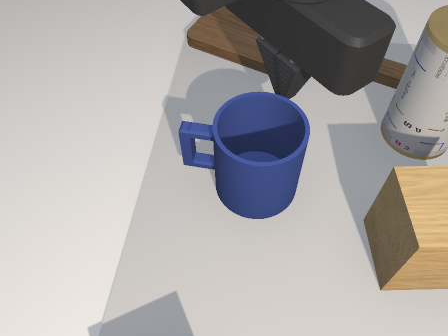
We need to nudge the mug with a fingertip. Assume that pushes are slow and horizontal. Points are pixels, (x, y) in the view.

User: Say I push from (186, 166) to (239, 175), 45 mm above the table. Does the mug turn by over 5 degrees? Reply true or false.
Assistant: true
